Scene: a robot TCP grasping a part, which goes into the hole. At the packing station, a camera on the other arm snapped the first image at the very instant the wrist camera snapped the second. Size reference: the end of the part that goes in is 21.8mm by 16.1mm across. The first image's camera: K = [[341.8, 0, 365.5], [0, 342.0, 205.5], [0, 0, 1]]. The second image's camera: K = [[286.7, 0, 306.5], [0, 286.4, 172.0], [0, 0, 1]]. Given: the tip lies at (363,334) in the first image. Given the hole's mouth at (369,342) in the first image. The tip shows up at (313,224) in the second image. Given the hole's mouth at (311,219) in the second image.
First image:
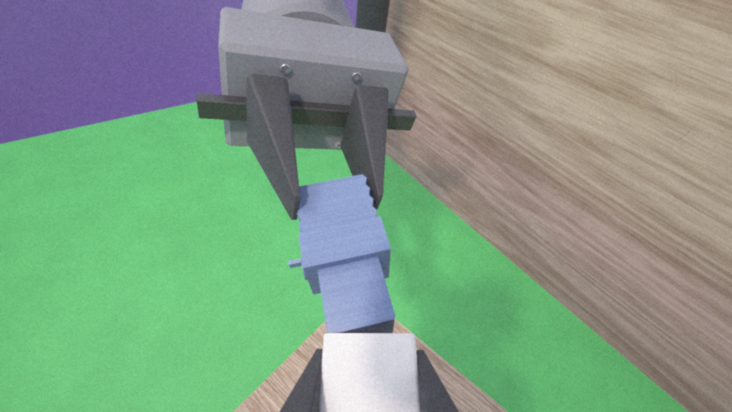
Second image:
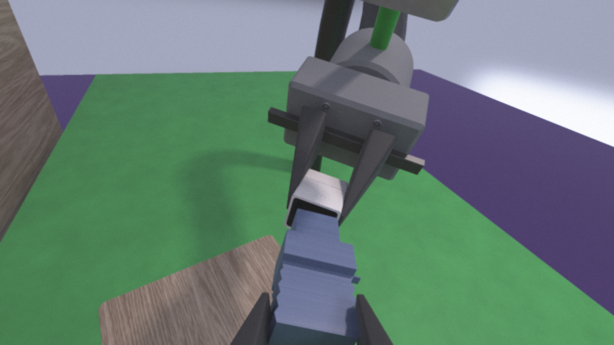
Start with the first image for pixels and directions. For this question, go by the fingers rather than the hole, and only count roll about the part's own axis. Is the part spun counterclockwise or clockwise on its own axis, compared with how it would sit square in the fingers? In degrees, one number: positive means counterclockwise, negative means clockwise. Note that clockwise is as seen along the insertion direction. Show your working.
Across its tip, its midline runs from (332,341) to (393,326)
Square in the fingers, that would run from (332,338) to (392,329)
So it's rolled about 16° clockwise
Final answer: -16
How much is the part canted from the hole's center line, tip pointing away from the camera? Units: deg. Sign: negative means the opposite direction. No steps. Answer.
-2
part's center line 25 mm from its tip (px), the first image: (348,267)
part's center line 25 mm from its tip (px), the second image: (313,259)
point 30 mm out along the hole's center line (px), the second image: (296,254)
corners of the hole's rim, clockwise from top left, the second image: (293,196), (338,213), (327,240), (285,225)
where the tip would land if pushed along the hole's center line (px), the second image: (314,221)
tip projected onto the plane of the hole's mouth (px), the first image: (363,342)
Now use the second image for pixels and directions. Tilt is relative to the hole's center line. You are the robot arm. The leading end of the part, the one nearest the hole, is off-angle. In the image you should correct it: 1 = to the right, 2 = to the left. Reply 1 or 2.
1
